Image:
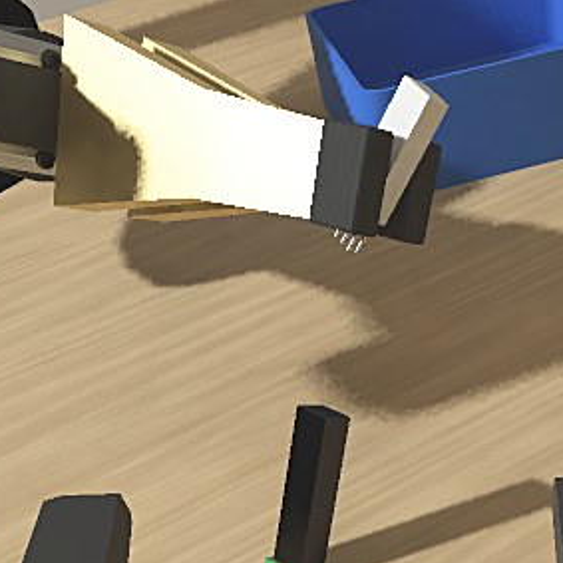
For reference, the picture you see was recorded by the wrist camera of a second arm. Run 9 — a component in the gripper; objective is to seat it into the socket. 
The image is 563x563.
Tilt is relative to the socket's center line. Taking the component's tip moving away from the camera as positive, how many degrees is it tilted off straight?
14°
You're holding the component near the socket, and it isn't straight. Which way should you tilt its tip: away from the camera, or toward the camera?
toward
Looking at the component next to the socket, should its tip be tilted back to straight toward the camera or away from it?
Its tip should be tilted back toward the camera.
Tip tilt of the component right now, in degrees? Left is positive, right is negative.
+18°
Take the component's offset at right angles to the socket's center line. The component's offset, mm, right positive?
-1.0 mm
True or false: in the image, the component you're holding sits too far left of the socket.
True
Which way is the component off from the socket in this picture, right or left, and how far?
Left, 1.0 mm
